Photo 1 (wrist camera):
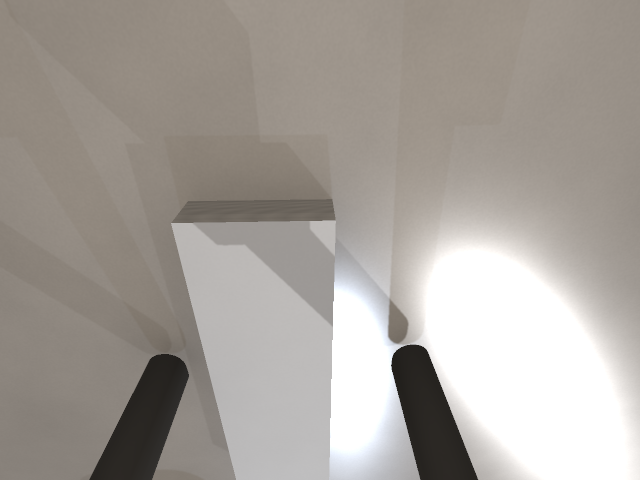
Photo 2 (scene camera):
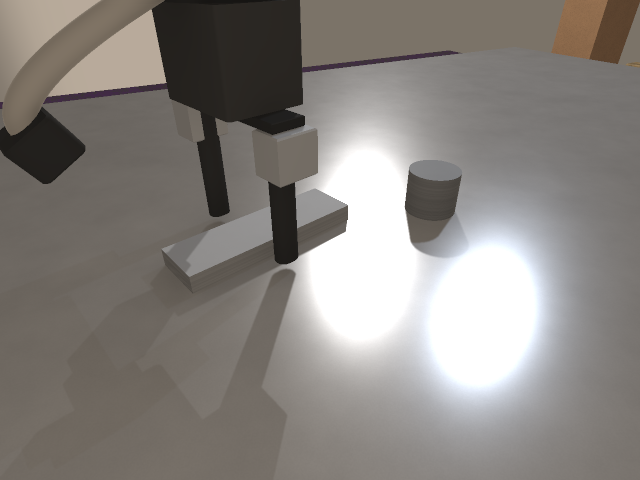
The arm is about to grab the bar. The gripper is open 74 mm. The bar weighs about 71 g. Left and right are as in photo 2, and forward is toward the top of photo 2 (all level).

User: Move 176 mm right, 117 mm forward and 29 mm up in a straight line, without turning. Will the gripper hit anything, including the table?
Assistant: Yes.
